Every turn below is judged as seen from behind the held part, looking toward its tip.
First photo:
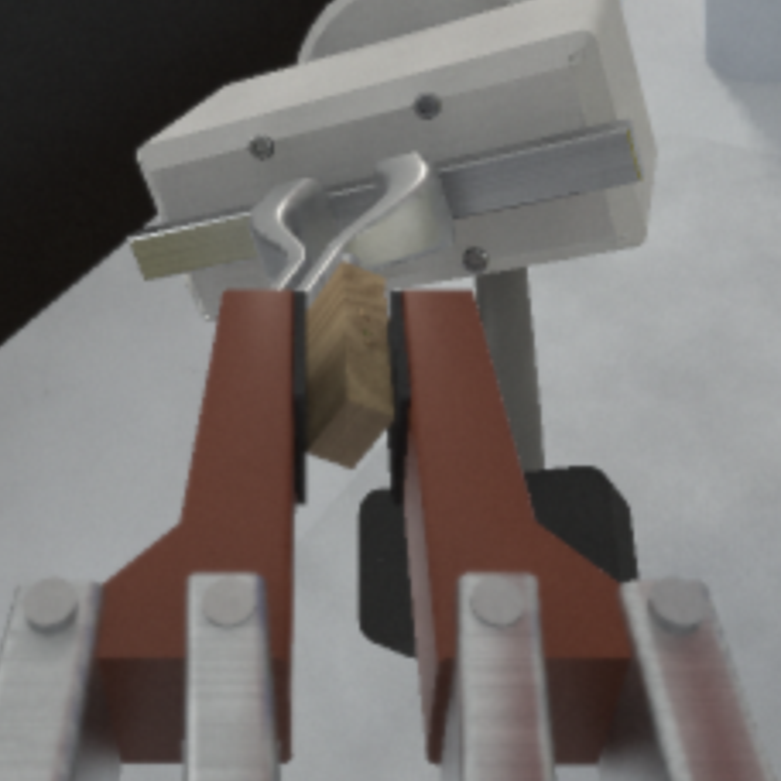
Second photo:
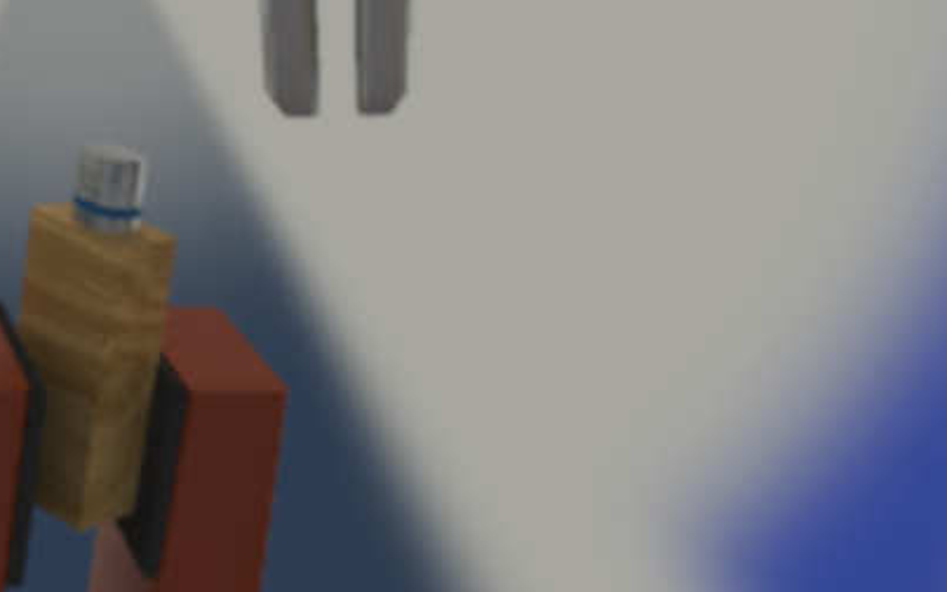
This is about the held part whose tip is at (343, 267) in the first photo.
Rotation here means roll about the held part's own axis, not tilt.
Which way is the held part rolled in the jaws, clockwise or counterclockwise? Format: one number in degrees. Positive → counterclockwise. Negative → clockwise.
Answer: -28
